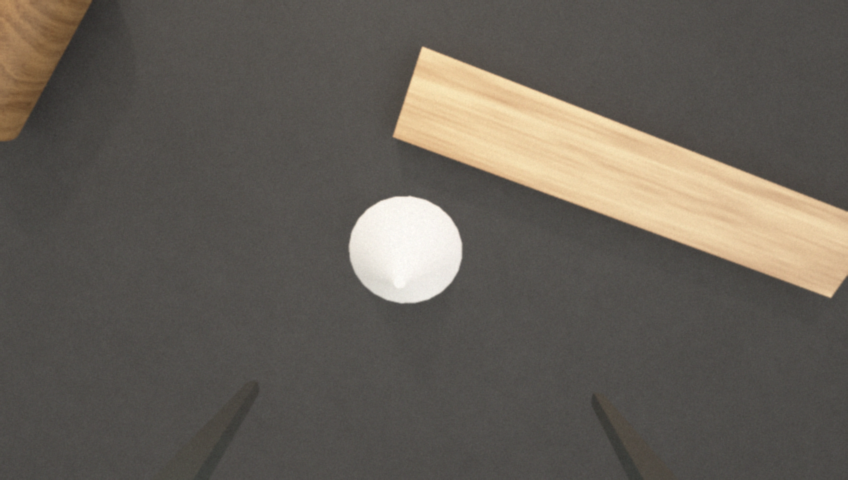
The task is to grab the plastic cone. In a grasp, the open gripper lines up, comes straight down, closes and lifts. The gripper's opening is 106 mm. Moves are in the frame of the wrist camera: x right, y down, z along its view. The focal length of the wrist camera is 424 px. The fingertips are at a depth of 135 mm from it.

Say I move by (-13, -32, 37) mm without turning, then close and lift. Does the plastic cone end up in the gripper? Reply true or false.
false

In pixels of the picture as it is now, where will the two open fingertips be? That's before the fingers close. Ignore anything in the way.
(260, 275) and (522, 283)

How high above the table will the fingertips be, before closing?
47 mm

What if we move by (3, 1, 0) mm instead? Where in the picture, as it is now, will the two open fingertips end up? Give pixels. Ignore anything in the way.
(266, 389) and (600, 401)

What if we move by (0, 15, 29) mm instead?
(287, 399) and (562, 408)

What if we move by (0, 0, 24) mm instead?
(283, 364) and (566, 373)

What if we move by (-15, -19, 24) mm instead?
(242, 314) and (525, 323)

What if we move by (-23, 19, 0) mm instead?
(187, 447) and (520, 458)

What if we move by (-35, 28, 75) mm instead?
(246, 391) and (460, 398)

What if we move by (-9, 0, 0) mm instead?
(229, 386) and (562, 397)
